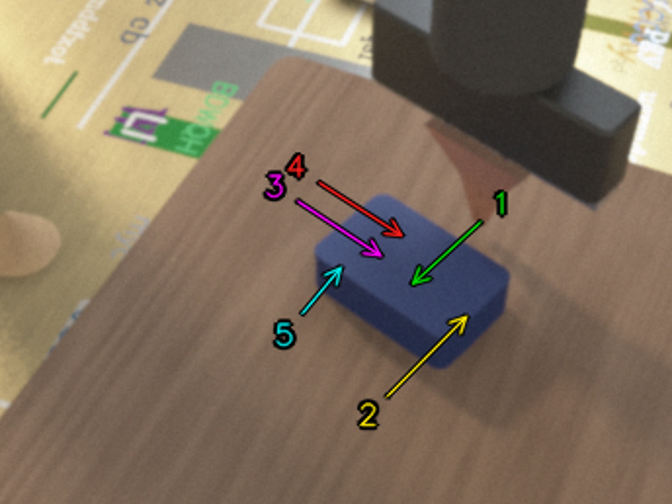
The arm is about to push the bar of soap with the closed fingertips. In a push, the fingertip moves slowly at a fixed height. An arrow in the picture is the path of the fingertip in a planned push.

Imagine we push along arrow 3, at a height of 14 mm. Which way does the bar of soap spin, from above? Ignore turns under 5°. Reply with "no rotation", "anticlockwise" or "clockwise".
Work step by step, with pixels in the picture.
The push goes from (297, 201) to (380, 255).
In the picture, it goes mostly right.
The center of mass is at (410, 279).
The push's line passes through the center of mass.
Pushing right, through the center of mass, slides it with almost no turn.
Answer: no rotation
